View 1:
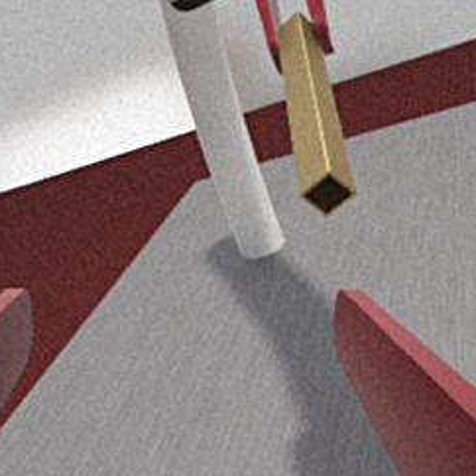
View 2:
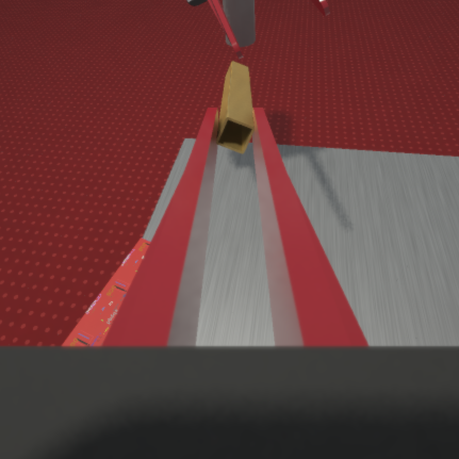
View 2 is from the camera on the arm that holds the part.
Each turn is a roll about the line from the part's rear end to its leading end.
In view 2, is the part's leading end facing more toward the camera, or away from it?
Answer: away
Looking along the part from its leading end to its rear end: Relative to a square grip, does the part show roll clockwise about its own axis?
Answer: no
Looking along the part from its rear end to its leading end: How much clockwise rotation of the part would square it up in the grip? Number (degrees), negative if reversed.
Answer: -22
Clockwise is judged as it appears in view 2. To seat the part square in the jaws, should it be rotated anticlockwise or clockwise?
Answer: anticlockwise
